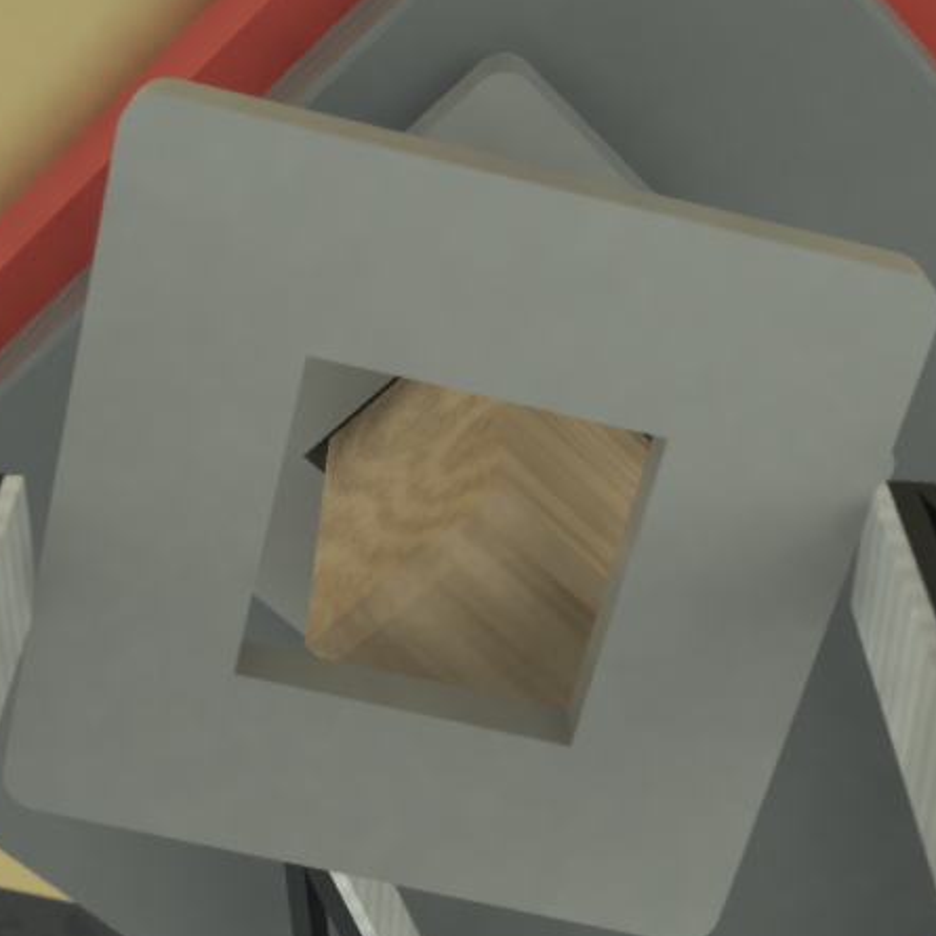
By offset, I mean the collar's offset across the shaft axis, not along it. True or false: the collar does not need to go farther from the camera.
False

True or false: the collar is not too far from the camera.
True

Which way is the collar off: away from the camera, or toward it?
toward

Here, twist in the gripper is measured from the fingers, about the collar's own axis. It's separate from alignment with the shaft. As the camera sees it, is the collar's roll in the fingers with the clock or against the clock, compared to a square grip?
with the clock

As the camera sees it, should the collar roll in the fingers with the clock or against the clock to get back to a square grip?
against the clock

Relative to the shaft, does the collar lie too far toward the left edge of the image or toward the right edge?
It lies too far toward the left edge.

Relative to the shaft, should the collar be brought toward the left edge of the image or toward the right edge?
It should be brought toward the right edge.

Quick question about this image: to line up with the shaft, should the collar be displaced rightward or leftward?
It should be displaced rightward.

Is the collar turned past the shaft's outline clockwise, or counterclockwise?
counterclockwise

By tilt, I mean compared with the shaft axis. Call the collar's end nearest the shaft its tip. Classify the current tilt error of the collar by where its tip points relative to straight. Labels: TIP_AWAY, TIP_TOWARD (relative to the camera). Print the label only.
TIP_AWAY

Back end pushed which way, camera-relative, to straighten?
Away from the camera.

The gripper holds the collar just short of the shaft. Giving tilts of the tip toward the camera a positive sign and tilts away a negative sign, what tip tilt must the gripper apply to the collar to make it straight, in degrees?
+8°
